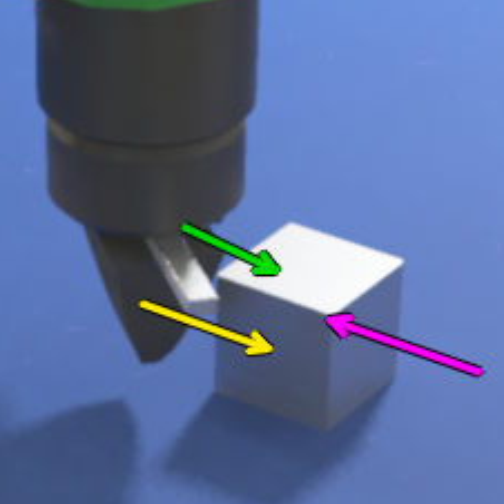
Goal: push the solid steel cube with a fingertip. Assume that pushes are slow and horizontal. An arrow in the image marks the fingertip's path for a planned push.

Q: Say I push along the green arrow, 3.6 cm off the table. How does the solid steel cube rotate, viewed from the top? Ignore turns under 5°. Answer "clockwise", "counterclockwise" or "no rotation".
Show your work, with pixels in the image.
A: The push goes from [184, 227] to [275, 270].
In the image, it goes mostly right.
The center of mass is at [308, 326]. Projected to the push's height, it's at [309, 286].
The push's line passes through the center of mass.
Pushing right, through the center of mass, slides it with almost no turn.
Answer: no rotation
